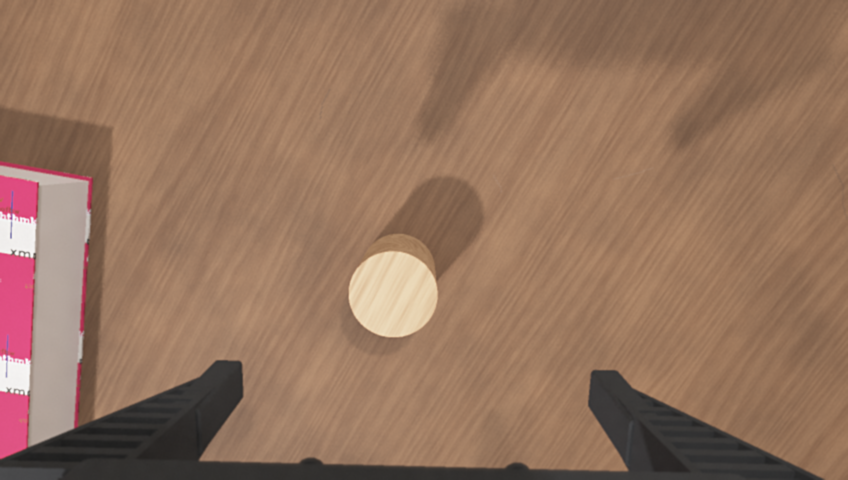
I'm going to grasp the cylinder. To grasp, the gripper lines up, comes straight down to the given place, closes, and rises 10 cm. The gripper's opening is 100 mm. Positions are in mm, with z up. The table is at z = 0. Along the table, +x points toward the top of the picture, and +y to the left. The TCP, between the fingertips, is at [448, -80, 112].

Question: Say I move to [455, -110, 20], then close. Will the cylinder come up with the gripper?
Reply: No.

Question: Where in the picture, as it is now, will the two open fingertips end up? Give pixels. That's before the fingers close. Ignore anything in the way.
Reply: [376, 277] and [588, 283]

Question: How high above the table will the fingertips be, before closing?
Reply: 20 mm

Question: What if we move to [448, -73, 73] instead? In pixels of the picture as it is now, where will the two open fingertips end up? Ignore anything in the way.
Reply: [261, 330] and [533, 338]

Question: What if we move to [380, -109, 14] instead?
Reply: [377, 417] and [573, 421]

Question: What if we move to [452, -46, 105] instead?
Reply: [138, 358] and [468, 366]
